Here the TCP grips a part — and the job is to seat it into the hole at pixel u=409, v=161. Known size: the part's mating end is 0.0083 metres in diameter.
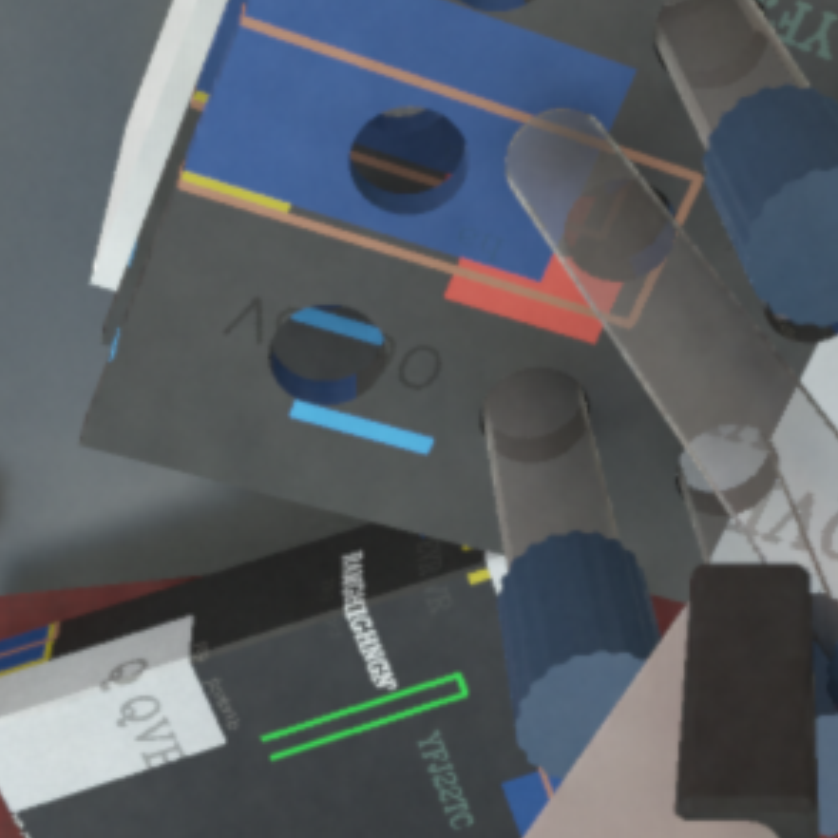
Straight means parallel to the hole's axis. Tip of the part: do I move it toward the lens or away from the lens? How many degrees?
Away from the lens, 11°

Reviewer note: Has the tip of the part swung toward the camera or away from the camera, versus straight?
The tip has swung 11° toward the camera.

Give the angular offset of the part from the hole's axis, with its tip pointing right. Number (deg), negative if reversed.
-13

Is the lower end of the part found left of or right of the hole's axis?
right

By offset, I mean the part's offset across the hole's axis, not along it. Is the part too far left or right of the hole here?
right
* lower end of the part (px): (553, 151)
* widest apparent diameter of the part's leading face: 99 px
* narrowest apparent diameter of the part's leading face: 77 px
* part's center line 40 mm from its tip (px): (794, 485)
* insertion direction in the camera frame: [-0.21, -0.38, 0.90]
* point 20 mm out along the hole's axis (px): (423, 280)
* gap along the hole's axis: 1 mm
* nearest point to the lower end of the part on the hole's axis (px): (410, 167)
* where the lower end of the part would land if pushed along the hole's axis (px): (551, 145)
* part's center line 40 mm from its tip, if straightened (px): (633, 425)
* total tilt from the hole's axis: 17 deg
